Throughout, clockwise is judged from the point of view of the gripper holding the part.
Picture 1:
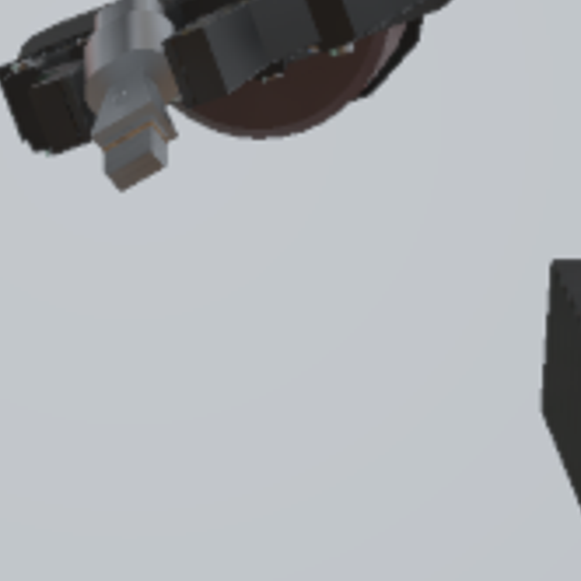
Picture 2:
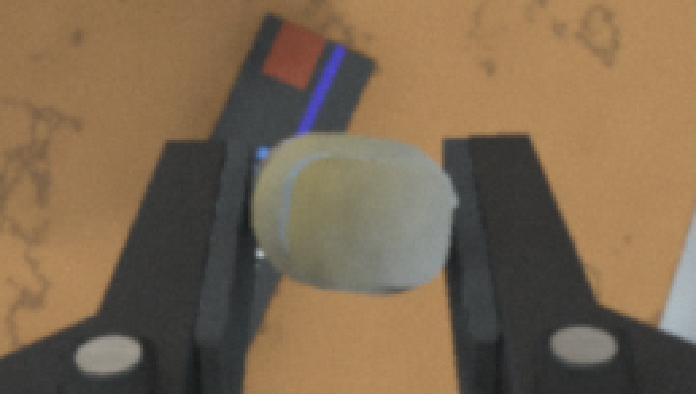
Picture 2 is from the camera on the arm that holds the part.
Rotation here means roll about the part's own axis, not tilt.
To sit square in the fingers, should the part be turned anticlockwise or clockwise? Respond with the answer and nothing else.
anticlockwise
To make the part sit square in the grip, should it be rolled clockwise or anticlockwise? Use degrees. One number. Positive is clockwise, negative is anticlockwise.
-8
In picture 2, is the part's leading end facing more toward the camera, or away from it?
away
